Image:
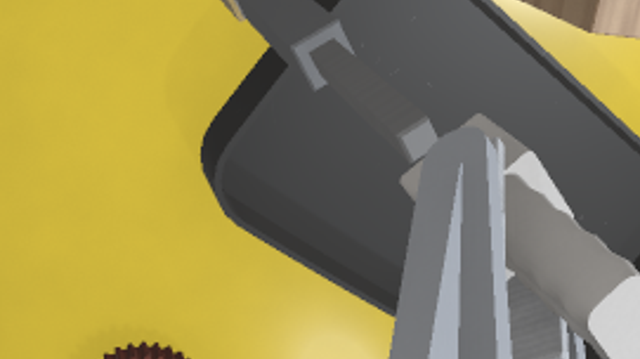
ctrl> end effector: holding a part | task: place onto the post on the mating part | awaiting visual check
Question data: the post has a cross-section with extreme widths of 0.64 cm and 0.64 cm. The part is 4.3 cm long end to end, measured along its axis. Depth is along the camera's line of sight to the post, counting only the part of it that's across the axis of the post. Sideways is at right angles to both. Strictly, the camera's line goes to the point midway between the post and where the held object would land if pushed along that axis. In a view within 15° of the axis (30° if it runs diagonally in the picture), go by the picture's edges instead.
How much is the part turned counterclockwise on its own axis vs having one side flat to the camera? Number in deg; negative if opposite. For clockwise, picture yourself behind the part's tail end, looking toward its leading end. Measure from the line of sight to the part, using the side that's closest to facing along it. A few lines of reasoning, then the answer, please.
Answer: Across its leading end, its midline runs from (423, 213) to (503, 145)
Square to the camera, that would run from (428, 218) to (498, 140)
So it's rolled about 10° clockwise
Final answer: -10
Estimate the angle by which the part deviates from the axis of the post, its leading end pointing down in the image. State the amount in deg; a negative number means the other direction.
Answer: 0
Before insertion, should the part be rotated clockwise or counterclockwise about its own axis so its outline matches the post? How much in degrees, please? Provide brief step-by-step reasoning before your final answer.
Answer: Across its leading end, its midline runs from (423, 213) to (503, 145)
Matched to the post, that would run from (419, 207) to (505, 151)
So it's rolled about 9° counterclockwise
Final answer: 9° clockwise
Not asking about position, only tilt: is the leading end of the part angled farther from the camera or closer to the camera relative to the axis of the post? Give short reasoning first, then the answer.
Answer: If it were straight, the part would be seen about 36° from end-on
It's seen about 38° from end-on
Its tail end leans 38 - 36 = 2° farther from the camera, so its leading end points closer to the camera
Final answer: Closer
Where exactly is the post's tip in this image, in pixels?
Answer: (420, 141)
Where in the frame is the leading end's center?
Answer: (463, 179)
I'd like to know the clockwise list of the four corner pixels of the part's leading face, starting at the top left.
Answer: (396, 178), (479, 109), (525, 179), (448, 244)
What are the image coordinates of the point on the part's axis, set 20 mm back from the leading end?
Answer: (530, 238)
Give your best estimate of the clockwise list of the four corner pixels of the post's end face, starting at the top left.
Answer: (401, 137), (426, 121), (438, 144), (413, 160)
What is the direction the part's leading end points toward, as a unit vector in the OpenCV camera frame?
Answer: [-0.49, -0.30, 0.82]
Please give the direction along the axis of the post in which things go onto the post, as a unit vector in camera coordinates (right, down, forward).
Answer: [-0.48, -0.27, 0.84]
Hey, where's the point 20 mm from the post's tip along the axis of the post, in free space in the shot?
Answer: (473, 188)
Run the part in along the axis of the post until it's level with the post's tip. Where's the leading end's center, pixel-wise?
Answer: (420, 140)
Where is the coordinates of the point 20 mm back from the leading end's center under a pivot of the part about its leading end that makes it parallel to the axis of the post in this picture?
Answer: (527, 235)
